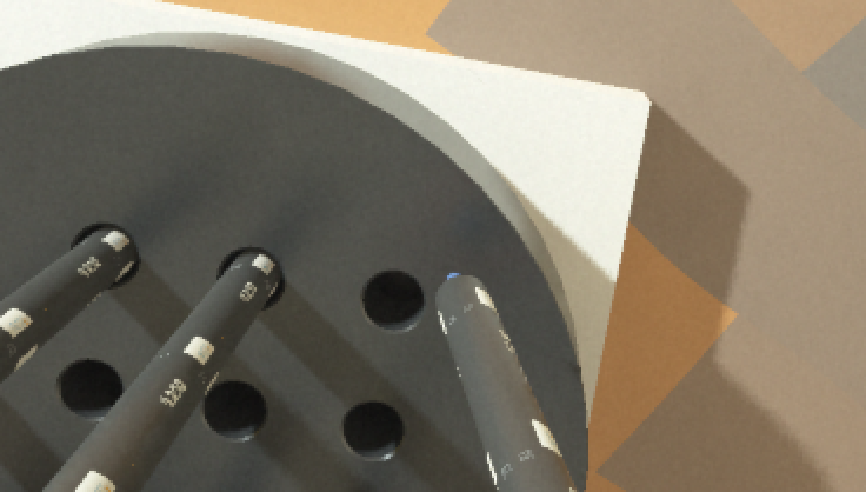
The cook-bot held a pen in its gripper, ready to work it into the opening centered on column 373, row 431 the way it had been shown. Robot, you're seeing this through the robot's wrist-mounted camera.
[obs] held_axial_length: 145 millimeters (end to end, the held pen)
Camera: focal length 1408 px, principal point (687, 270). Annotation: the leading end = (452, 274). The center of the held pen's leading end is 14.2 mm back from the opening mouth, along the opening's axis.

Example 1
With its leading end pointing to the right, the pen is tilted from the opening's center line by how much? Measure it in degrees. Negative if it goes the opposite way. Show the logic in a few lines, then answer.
Leading end at (452, 274)
50 mm back along its center line: (496, 386)
If it were straight, that would be at (435, 362)
The difference has a component of 65.5 px to the right
At about 7.27 px/mm, that's 65.5 / 7.27 = 9.0 mm
Its tail end leans asin(9.0 / 50) = 10° that way, so its leading end points to the left
Answer: -10
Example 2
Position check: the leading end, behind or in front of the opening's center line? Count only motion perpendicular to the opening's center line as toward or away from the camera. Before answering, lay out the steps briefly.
Leading end at (452, 274), opening at (373, 431)
Gap along the axis ≈ 14.2 mm
Pushed straight in, it lands at (455, 255)
Its miss has a component of 190.3 px toward the viewer
Scale that way ≈ 5.22 px/mm
Offset = 190.3 / 5.22 = 36.5 mm
Answer: in front
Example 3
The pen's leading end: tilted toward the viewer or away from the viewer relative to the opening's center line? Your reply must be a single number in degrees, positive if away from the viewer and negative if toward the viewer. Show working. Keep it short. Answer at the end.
Leading end at (452, 274)
50 mm back along its center line: (496, 386)
If it were straight, that would be at (435, 362)
The difference has a component of 12.0 px away from the viewer
At about 6.9 px/mm, that's 12.0 / 6.9 = 1.7 mm
Its tail end leans asin(1.7 / 50) = 2° that way, so its leading end points toward the viewer
Answer: -2
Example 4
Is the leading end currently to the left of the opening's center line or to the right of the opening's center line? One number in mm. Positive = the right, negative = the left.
+6.7
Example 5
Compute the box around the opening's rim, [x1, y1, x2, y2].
[342, 403, 403, 459]
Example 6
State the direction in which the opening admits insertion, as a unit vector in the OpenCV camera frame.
[-0.11, -0.24, 0.96]
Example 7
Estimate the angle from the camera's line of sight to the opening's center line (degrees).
21
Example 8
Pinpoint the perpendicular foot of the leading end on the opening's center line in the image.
(365, 459)
